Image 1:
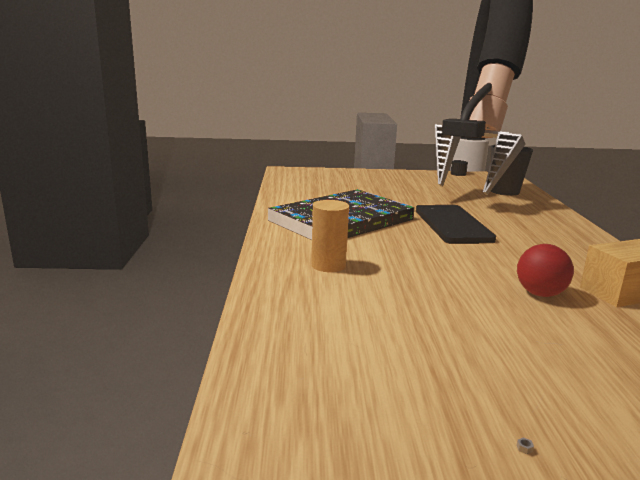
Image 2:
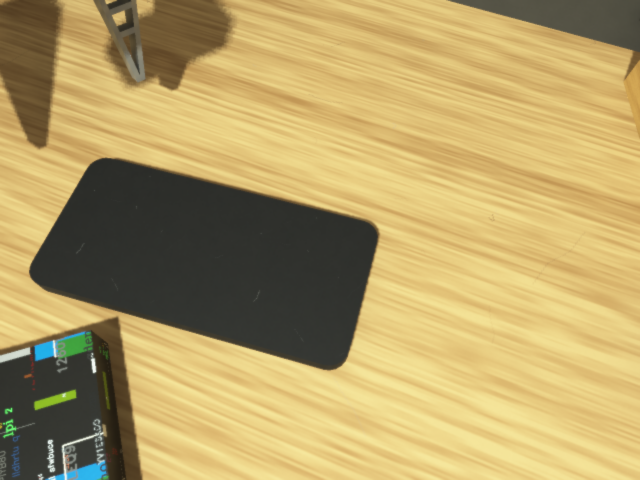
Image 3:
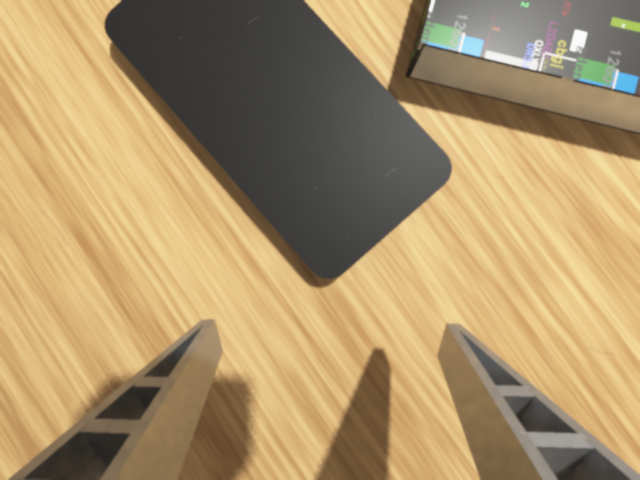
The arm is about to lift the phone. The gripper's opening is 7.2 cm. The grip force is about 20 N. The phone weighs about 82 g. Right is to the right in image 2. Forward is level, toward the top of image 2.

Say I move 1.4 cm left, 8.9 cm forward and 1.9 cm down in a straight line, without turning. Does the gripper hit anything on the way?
Yes.
